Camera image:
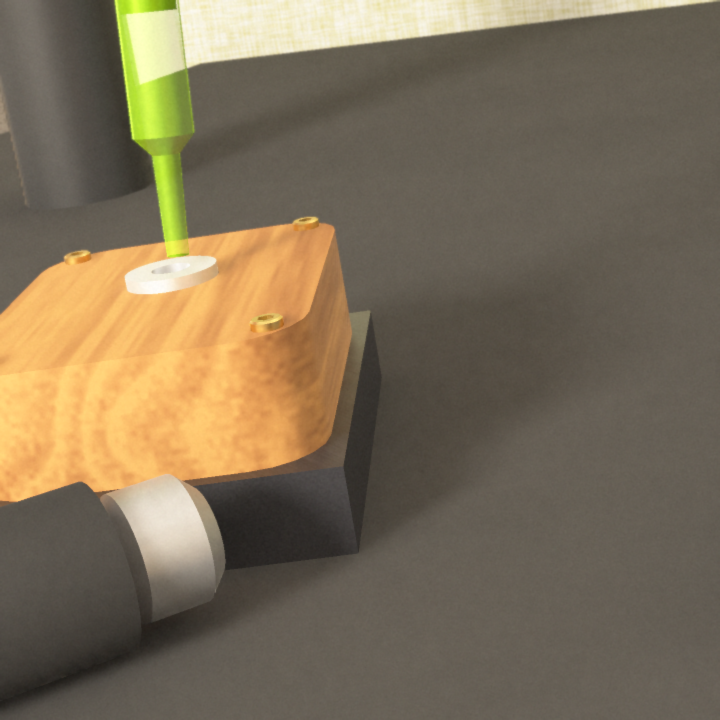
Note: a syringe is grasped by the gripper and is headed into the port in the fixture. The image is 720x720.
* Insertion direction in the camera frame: [0.16, 0.94, 0.29]
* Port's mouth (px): (170, 268)
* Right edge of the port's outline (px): (189, 264)

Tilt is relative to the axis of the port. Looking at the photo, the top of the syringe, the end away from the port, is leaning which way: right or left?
right

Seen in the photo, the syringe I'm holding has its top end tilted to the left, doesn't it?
No

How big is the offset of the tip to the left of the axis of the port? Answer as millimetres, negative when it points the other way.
-1.7

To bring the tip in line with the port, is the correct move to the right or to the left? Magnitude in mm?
Left, 1.7 mm
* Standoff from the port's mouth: 1.9 mm
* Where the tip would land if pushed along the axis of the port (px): (180, 266)
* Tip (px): (178, 255)

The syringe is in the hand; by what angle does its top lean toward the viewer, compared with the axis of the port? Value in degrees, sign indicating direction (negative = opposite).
-4

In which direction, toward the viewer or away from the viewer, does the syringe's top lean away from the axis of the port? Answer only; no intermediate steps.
Away
